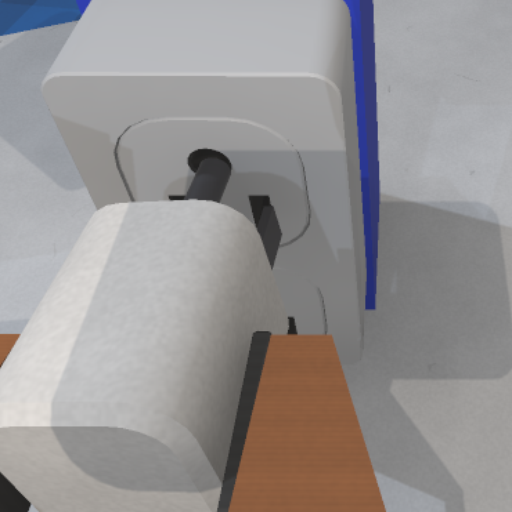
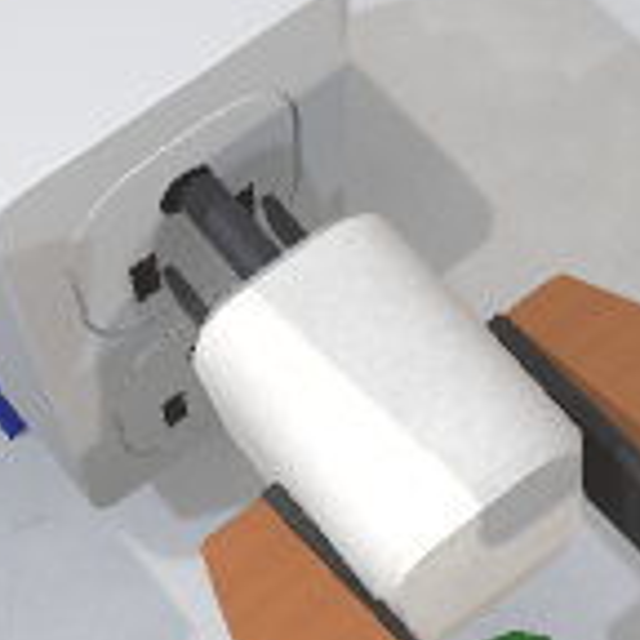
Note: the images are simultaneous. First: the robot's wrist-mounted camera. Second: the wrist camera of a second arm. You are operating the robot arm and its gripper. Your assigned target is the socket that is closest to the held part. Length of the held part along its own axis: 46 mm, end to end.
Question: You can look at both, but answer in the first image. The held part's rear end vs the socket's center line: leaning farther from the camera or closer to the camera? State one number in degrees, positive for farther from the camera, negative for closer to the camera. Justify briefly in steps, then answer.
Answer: Tip at (226, 196)
30 mm back along its center line: (163, 360)
If it were straight, that would be at (182, 374)
The difference has a component of 9.0 px closer to the camera
At about 3.86 px/mm, that's 9.0 / 3.86 = 2.3 mm
Its rear end leans asin(2.3 / 30) = 4° that way, so its tip points farther from the camera
So: -4
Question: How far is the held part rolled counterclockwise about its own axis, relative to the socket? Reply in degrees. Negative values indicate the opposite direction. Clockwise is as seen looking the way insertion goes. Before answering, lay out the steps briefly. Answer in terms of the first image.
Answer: Across its tip, its midline runs from (183, 198) to (270, 194)
Matched to the socket, that would run from (182, 194) to (271, 198)
So it's rolled about 7° counterclockwise
So: 7
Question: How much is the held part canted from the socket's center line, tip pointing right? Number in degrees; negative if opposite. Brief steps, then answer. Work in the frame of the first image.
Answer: Tip at (226, 196)
30 mm back along its center line: (163, 360)
If it were straight, that would be at (182, 374)
The difference has a component of 22.1 px left
At about 8.36 px/mm, that's 22.1 / 8.36 = 2.6 mm
Its rear end leans asin(2.6 / 30) = 5° that way, so its tip points right
So: 5
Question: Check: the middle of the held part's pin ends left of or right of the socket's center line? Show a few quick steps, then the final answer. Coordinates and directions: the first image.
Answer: Tip at (226, 196), socket at (217, 190)
Gap along the axis ≈ 1.0 mm
Pushed straight in, it lands at (227, 192)
Its miss has a component of 10.9 px right
Scale that way ≈ 6.56 px/mm
Offset = 10.9 / 6.56 = 1.7 mm
So: Right
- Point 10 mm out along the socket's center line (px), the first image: (203, 240)
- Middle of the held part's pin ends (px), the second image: (210, 219)
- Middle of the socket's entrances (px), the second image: (190, 220)
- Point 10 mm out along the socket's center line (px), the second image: (251, 288)
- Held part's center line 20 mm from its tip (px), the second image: (324, 354)
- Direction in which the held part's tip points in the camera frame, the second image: [-0.58, -0.71, 0.40]
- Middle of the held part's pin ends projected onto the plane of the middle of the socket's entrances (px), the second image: (203, 212)
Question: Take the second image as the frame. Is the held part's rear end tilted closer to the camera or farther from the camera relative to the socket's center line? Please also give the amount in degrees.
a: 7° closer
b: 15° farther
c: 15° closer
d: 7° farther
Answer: a
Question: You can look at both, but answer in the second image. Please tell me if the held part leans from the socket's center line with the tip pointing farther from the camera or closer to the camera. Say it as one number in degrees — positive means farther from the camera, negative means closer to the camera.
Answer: 7
